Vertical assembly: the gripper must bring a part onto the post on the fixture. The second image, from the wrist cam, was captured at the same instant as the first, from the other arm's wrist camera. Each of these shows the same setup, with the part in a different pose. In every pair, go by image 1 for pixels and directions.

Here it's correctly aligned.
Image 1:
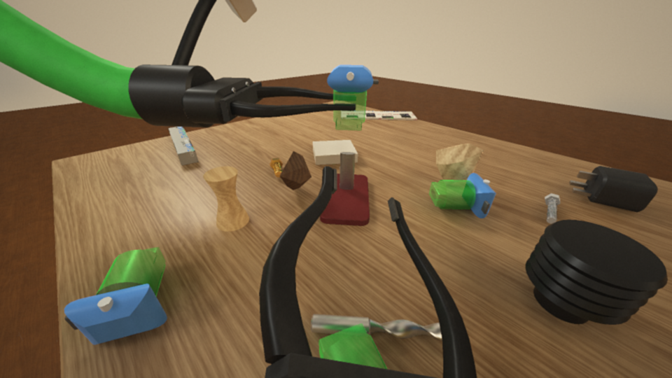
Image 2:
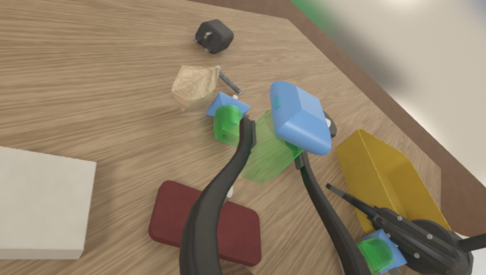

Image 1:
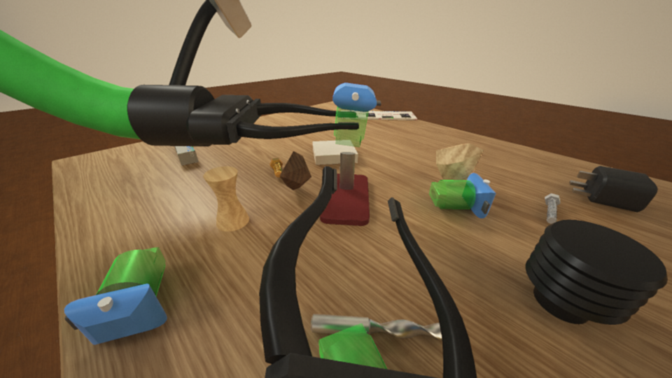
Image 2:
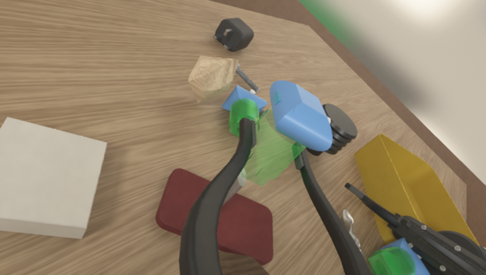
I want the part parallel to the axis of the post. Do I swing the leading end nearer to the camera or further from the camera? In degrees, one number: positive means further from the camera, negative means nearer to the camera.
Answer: -0.2
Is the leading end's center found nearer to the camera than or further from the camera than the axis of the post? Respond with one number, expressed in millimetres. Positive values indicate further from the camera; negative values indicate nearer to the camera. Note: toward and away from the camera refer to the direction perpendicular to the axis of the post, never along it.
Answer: 0.0
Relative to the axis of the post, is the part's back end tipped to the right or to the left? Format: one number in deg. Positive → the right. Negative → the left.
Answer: +6.1
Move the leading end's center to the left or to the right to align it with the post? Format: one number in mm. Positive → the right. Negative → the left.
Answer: +0.5
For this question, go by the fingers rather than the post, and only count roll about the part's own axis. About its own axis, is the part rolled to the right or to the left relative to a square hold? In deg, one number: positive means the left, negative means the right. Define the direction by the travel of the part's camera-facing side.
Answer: +3.4
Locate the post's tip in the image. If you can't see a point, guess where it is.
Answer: (347, 153)
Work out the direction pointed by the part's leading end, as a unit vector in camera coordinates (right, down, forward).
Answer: [-0.12, 0.84, 0.53]

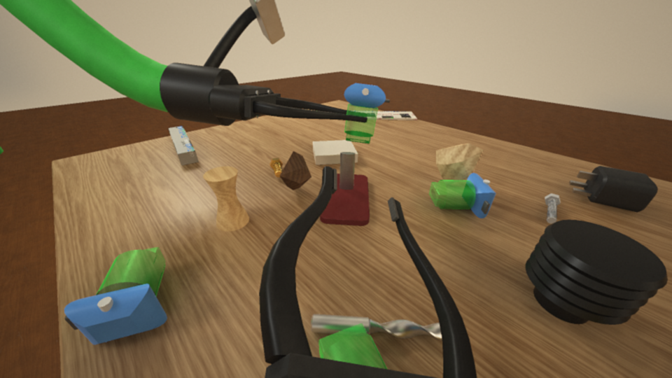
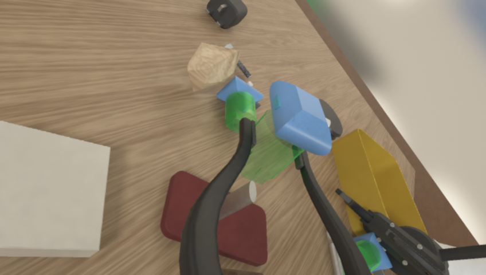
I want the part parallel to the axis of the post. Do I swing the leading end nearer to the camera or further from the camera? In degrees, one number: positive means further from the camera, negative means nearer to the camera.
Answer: +9.0
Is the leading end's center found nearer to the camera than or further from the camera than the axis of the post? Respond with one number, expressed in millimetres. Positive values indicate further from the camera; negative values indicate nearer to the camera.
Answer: +11.3
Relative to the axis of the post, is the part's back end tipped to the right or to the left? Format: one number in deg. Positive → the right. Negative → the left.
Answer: +5.5
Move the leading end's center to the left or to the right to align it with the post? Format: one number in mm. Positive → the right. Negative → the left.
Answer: -10.4
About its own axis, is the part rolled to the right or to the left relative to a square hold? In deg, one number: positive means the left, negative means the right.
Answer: -0.9
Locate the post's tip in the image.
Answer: (347, 153)
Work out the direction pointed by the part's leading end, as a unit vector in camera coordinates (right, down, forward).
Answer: [-0.12, 0.91, 0.39]
